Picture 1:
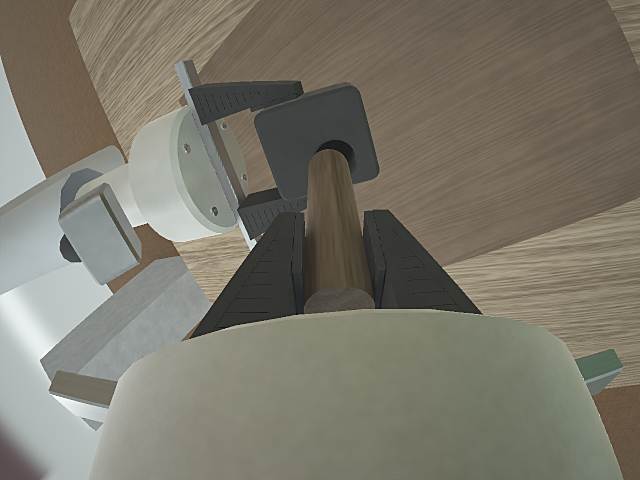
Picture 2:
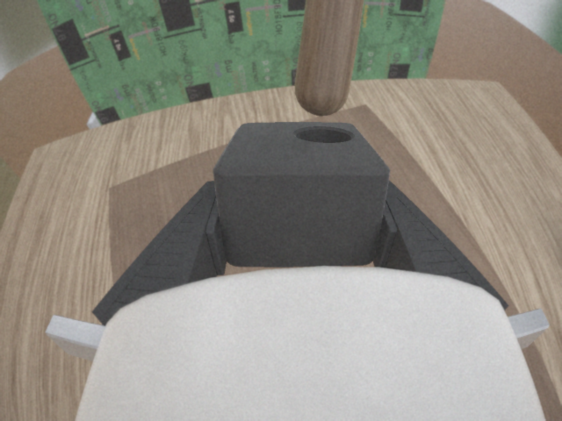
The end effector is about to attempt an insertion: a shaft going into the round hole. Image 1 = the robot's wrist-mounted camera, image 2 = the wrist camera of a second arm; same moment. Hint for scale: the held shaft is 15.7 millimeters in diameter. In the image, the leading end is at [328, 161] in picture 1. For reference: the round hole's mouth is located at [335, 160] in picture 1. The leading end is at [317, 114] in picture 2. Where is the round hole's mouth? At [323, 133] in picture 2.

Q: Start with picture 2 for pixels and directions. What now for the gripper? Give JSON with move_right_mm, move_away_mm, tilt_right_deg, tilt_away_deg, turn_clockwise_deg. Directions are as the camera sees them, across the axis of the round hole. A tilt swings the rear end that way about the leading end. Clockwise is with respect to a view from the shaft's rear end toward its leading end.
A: {"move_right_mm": 2.1, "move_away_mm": 3.0, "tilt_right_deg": -7, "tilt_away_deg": 0, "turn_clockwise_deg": 0}
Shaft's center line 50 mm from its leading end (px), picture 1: [333, 234]
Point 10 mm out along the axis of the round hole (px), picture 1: [336, 167]
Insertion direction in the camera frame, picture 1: [0.00, -0.50, 0.87]
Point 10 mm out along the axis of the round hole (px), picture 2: [324, 102]
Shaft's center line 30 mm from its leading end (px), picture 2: [332, 14]
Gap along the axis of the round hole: 6.6 mm
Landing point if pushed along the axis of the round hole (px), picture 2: [317, 136]
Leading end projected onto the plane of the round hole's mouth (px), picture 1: [327, 156]
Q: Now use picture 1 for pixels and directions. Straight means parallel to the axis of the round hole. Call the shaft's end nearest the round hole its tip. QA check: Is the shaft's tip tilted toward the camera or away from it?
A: The tip is tilted 7.4° toward the camera.
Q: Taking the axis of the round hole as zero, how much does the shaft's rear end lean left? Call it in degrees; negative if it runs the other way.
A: -0.7
